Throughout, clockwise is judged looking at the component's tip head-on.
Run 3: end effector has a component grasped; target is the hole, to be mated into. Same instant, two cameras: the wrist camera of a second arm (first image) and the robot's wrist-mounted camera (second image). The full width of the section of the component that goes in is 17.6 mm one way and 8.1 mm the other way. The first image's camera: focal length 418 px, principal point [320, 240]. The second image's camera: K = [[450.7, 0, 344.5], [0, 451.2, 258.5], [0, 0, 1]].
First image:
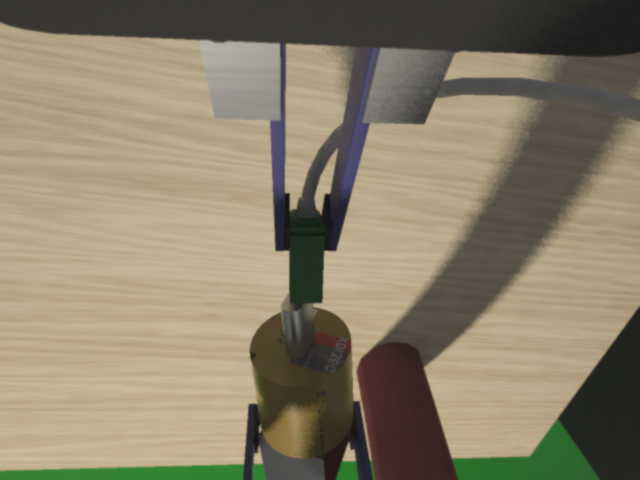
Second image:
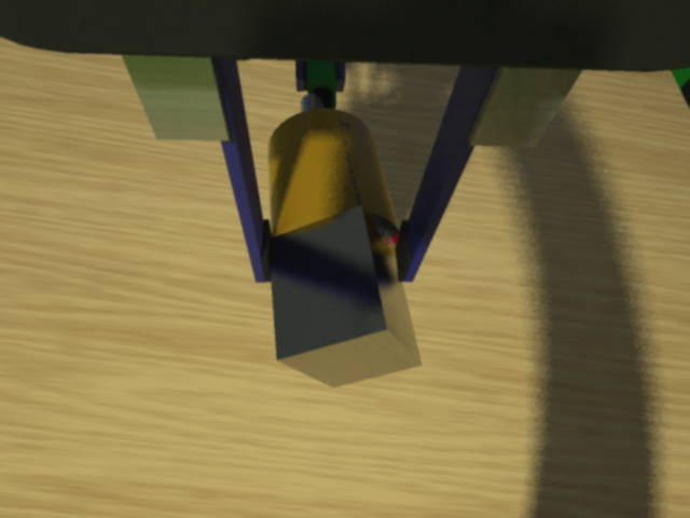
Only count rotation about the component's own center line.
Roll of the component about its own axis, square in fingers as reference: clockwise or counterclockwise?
clockwise

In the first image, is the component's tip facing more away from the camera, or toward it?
toward
